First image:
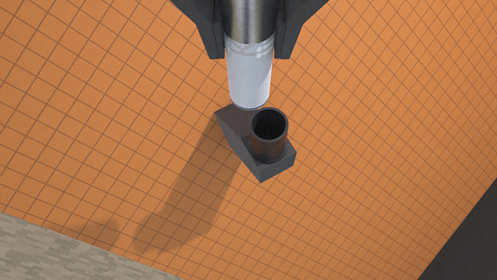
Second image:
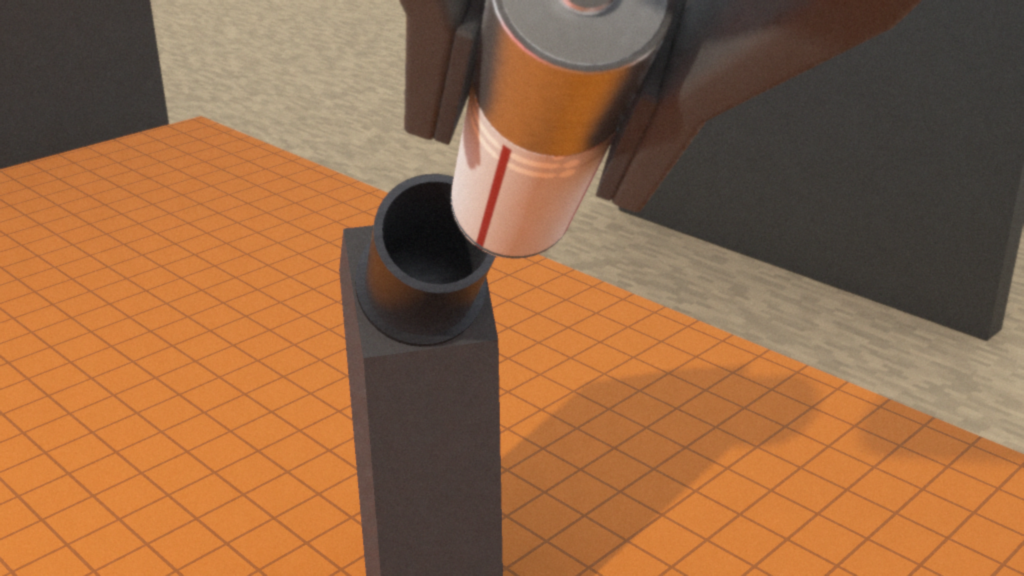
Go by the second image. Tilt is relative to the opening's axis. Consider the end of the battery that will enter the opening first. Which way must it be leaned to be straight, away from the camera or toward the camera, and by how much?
Toward the camera, 3.5°

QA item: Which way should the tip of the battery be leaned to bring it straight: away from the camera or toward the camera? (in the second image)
The tip should be leaned 3.5° toward the camera.

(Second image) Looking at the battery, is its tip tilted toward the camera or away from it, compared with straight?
away

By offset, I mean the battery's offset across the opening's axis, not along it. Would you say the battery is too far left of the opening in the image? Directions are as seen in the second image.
No

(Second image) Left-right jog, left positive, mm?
10.7 mm

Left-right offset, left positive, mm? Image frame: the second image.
-10.7 mm

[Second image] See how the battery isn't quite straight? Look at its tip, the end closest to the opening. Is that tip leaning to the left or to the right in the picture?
Right

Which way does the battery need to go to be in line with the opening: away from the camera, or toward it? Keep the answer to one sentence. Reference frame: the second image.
It needs to go away from the camera.

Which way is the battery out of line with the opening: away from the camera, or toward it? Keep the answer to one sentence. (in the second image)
It is out of line toward the camera.
